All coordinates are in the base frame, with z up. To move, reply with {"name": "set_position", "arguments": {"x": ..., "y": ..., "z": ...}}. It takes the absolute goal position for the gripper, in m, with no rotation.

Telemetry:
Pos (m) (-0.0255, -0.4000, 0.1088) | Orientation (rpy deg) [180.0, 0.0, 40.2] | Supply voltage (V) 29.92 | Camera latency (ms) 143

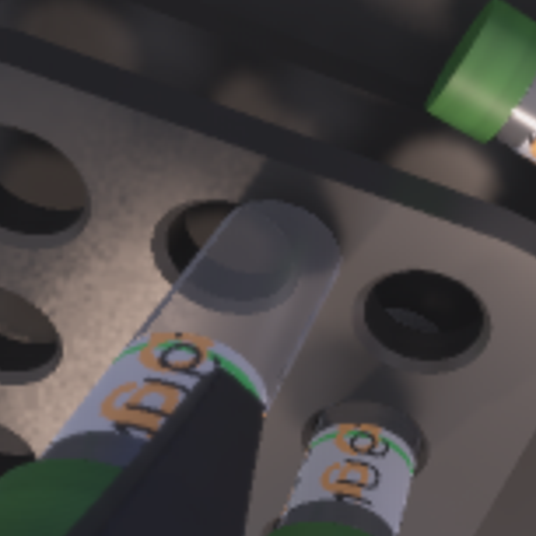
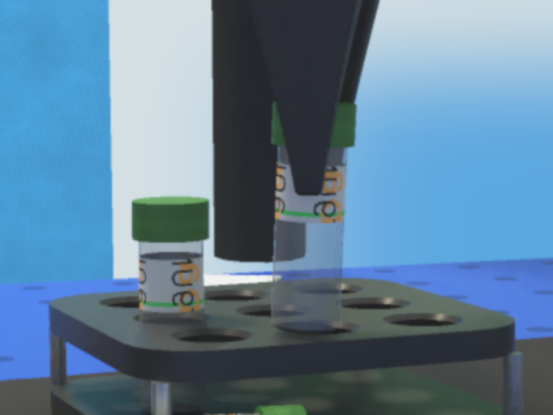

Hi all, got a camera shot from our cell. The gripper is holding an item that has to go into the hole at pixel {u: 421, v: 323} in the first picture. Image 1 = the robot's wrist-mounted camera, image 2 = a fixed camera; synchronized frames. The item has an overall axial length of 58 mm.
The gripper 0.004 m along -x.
{"name": "set_position", "arguments": {"x": -0.0295, "y": -0.4000, "z": 0.1088}}

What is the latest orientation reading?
[180.0, 0.0, 40.2]
